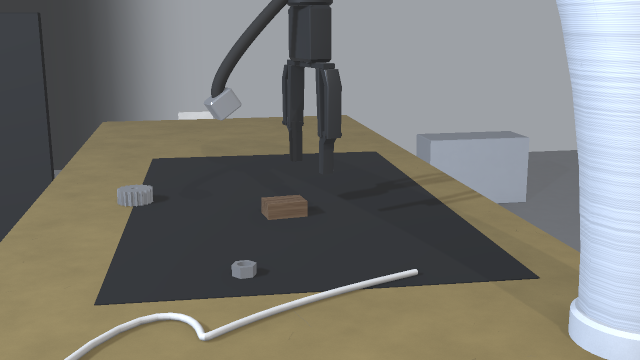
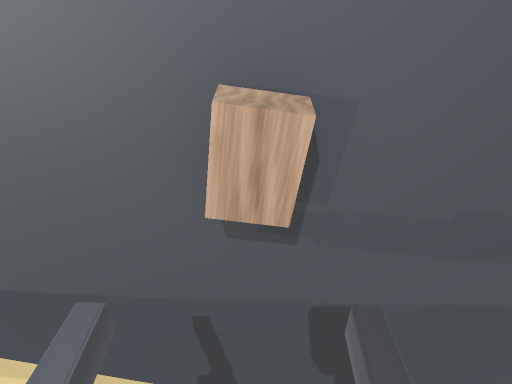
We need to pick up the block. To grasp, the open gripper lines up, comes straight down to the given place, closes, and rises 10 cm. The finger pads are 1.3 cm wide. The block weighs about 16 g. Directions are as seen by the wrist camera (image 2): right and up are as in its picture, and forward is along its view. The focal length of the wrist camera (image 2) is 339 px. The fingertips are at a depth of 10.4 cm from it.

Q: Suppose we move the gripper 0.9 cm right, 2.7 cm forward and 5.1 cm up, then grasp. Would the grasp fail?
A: No.

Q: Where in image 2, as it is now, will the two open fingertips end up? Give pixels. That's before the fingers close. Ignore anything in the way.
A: (163, 161) and (351, 163)

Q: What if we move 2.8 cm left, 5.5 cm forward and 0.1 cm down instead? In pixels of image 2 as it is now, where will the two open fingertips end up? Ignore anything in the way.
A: (102, 276) and (256, 278)

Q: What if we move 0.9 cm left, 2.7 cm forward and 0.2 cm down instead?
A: (117, 296) and (305, 299)

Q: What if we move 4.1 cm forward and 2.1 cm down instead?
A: (151, 331) and (321, 335)
